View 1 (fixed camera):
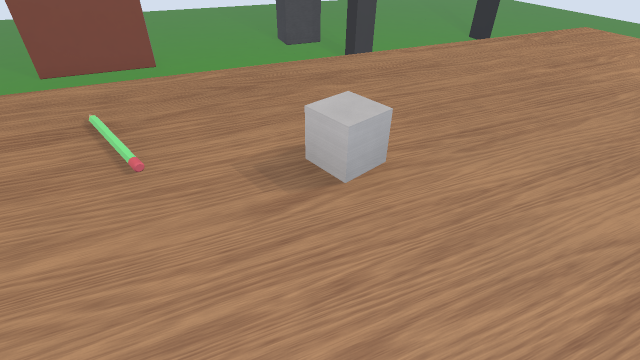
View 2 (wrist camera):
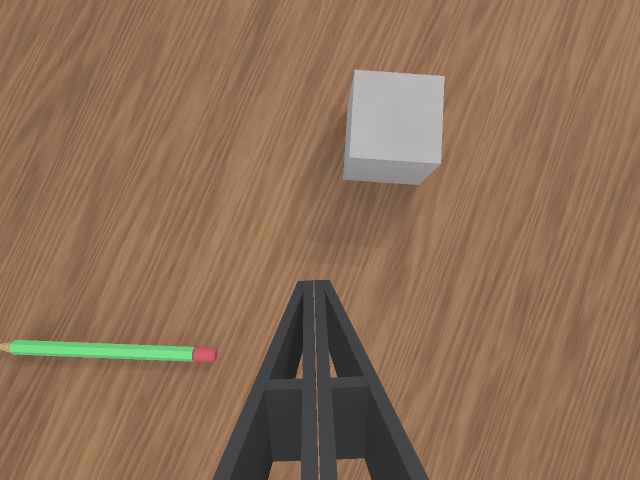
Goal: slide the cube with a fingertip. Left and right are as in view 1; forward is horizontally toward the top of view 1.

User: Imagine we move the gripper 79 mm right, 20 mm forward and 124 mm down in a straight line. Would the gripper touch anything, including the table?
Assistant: Yes.
